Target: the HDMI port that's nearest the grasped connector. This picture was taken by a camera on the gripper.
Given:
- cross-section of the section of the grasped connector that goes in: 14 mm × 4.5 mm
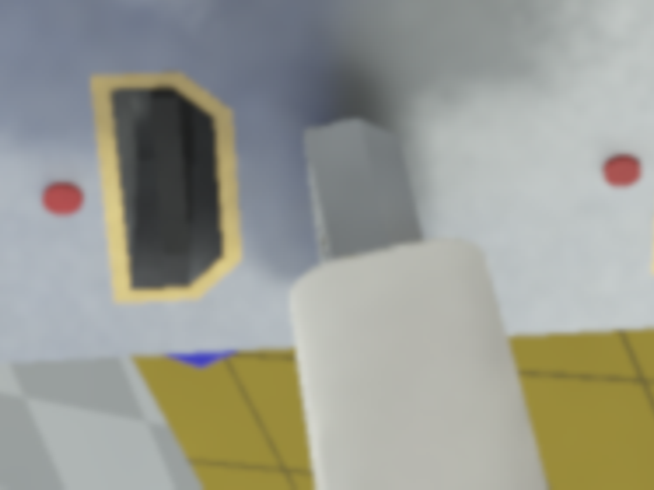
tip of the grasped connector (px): (357, 200)
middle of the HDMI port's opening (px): (170, 190)
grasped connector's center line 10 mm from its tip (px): (398, 377)
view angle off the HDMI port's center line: 47 degrees
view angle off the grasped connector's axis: 56 degrees
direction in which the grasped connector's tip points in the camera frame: [-0.23, -0.67, 0.70]
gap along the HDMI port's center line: 1.2 mm
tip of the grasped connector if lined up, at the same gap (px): (169, 209)
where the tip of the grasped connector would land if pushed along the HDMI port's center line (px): (357, 181)
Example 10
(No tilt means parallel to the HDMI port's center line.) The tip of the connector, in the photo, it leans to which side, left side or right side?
left
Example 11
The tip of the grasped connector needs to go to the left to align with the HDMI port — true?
yes
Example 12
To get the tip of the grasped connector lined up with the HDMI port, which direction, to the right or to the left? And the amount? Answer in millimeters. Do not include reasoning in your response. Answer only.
9.3 mm left
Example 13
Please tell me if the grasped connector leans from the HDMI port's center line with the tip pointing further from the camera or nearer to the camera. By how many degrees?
8 degrees nearer
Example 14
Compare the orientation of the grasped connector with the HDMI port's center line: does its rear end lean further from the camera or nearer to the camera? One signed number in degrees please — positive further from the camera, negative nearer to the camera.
+8
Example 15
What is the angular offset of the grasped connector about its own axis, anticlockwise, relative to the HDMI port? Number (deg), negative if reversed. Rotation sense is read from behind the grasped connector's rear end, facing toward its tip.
+3
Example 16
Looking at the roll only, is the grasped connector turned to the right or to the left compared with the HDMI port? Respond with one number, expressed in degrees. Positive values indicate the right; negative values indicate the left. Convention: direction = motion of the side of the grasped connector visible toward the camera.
-3
